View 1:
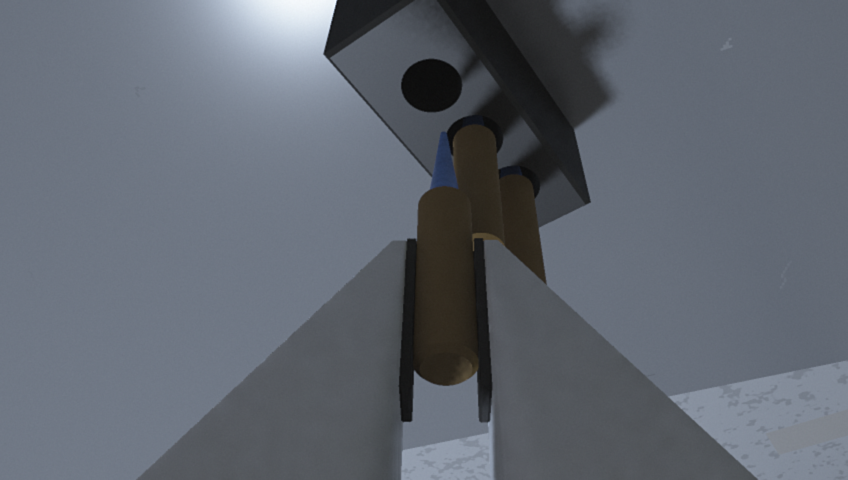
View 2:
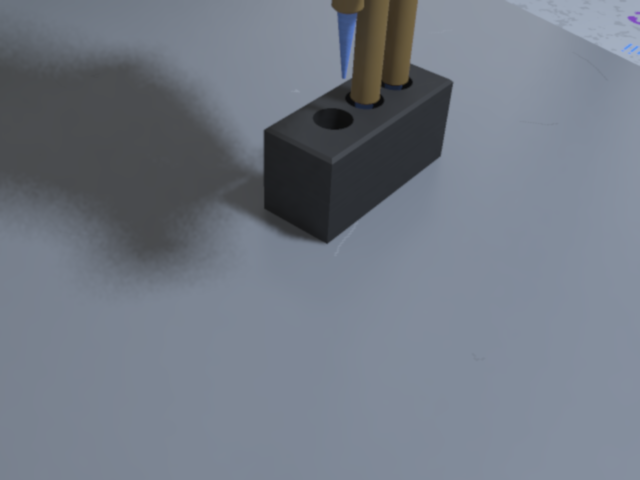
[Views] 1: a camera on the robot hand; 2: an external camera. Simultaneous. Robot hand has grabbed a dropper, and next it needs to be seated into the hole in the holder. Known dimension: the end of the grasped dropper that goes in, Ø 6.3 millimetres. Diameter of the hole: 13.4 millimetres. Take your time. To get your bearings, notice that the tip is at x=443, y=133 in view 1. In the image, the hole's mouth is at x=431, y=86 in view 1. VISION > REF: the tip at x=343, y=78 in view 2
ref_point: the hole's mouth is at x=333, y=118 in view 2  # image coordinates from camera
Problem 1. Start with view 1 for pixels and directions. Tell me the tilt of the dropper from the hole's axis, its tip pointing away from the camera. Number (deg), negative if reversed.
+1

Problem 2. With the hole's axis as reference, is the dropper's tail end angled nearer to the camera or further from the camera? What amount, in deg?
1 degree nearer

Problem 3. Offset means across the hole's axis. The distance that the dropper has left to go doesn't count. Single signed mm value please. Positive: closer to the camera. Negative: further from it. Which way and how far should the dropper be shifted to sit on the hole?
4

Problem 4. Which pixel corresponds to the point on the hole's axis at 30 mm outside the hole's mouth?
x=429, y=169

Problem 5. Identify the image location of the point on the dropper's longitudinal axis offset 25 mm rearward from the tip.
x=444, y=210

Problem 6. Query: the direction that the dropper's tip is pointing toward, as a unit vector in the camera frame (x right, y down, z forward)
[0.01, -0.67, 0.75]

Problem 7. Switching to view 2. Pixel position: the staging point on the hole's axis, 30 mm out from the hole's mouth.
x=338, y=32

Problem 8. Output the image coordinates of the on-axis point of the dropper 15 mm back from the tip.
x=346, y=34

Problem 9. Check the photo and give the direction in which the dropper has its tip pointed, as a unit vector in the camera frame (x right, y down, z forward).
[-0.03, 0.76, 0.65]

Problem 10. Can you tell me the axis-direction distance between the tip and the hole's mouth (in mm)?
13

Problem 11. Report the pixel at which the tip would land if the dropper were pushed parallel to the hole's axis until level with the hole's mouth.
x=341, y=113

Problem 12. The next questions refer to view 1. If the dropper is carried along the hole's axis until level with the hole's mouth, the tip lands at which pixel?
x=443, y=100

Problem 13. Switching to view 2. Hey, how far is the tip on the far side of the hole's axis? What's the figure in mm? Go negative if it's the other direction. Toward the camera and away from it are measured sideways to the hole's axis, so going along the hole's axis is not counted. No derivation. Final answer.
+4

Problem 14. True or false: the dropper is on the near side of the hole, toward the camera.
False
